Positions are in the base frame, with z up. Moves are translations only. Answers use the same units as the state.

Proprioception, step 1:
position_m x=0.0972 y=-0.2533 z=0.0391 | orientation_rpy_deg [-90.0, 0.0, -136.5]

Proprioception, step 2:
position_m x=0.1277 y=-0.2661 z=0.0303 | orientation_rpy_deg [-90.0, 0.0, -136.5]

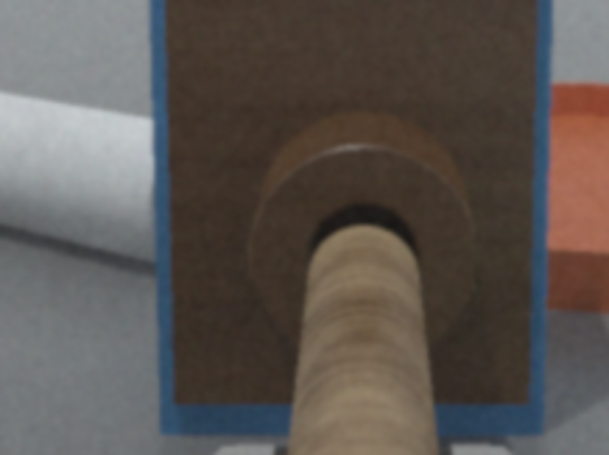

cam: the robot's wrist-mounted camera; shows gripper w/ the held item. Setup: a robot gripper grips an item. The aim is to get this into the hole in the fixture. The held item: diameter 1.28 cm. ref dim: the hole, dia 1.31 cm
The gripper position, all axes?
x=0.1277 y=-0.2661 z=0.0303
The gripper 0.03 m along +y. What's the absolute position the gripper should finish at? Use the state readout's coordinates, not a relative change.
x=0.1277 y=-0.2361 z=0.0303
